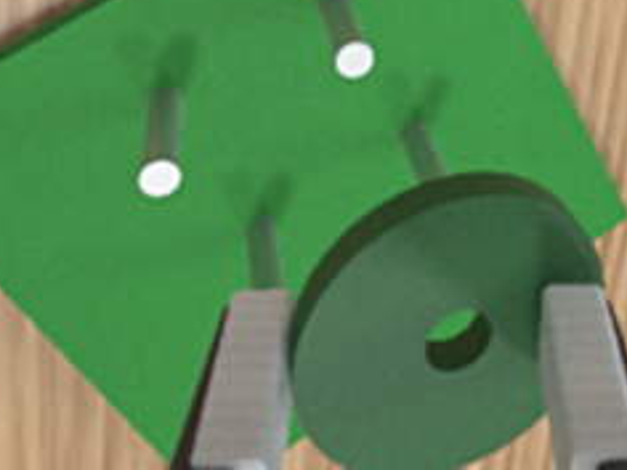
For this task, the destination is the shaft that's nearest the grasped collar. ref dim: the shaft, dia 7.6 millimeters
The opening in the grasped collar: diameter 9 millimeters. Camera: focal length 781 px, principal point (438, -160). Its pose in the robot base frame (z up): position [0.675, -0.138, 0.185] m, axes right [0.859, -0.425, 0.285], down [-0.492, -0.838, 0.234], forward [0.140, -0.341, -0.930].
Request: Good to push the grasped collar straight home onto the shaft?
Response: Not yet. Shift the grasped collar 0.9 mm farther from the camera. Then push it straight on.
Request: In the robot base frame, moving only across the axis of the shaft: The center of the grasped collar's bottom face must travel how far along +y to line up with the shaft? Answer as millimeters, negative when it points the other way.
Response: -0.9
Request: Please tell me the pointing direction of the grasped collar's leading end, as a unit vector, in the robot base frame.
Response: [-0.03, 0.01, -1.00]
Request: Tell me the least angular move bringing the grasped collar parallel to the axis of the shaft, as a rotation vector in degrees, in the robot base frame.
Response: [-1, -2, 0]
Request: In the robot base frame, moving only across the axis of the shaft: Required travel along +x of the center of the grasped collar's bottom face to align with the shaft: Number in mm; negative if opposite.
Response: 0.2
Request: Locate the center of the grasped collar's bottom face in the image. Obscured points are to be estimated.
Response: (446, 310)
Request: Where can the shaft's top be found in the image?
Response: (354, 60)
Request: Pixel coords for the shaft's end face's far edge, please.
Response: (360, 74)
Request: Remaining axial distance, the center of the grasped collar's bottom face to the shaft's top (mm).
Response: 67.4 mm
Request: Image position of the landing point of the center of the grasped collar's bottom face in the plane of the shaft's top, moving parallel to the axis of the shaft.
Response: (352, 57)
